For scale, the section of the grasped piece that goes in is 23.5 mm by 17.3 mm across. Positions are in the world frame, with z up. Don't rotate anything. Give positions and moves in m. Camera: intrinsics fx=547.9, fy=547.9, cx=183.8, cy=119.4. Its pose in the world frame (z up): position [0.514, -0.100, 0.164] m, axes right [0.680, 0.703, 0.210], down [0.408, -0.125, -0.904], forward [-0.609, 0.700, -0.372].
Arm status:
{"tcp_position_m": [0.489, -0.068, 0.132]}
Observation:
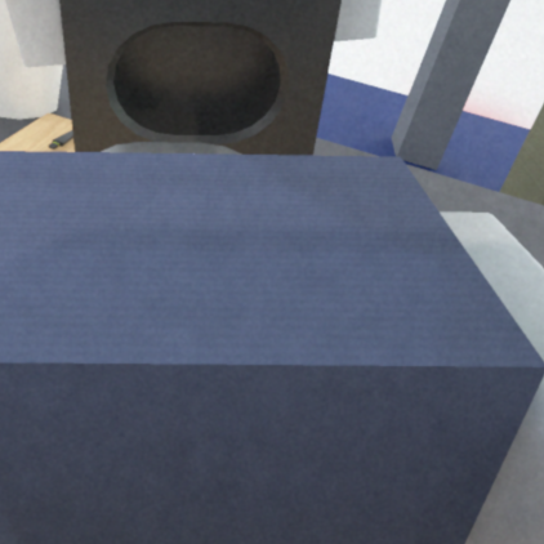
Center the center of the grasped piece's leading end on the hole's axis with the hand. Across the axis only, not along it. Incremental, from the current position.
[0.003, 0.002, 0.004]
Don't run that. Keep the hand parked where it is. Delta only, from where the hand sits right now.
[0.000, 0.000, 0.000]
